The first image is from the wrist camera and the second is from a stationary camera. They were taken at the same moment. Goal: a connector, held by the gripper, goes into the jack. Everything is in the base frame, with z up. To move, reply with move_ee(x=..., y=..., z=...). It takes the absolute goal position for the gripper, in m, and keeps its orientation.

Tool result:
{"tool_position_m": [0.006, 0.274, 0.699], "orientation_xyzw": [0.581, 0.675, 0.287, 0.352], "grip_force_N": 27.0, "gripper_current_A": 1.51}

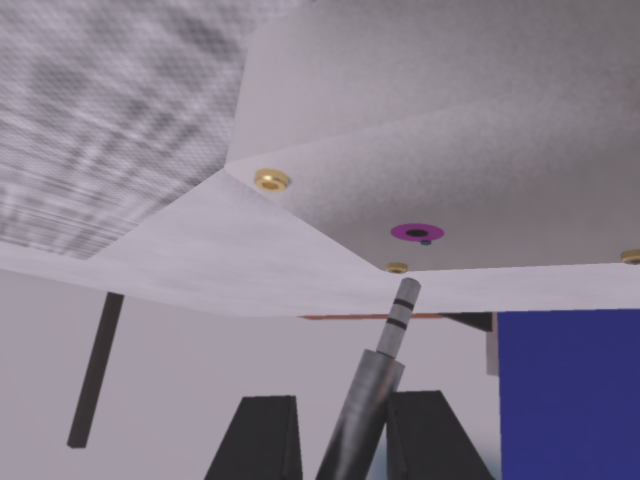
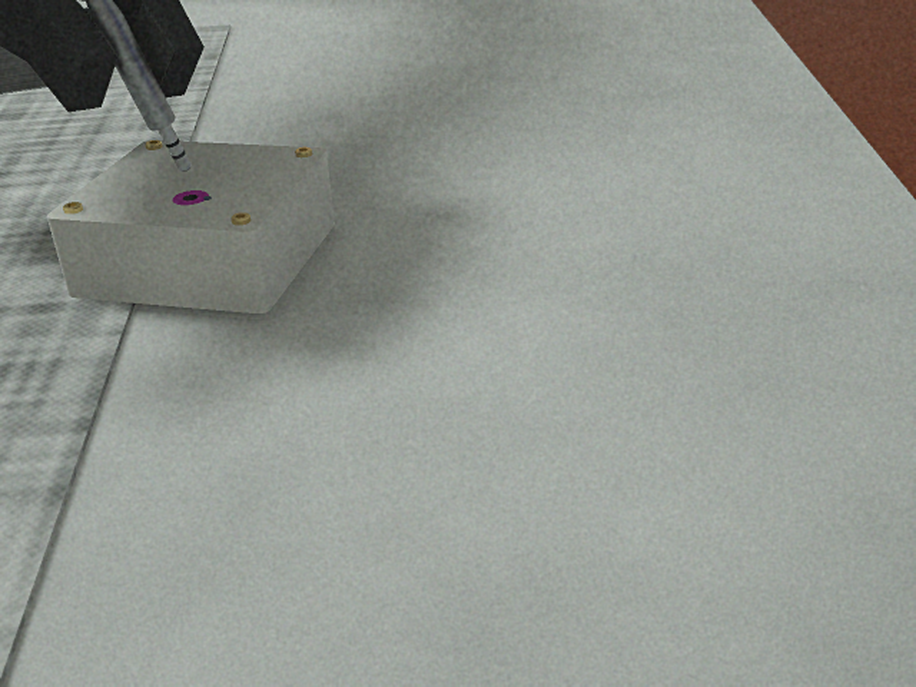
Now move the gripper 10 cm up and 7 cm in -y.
move_ee(x=0.006, y=0.204, z=0.799)
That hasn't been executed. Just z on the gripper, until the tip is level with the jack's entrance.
move_ee(x=0.006, y=0.274, z=0.691)
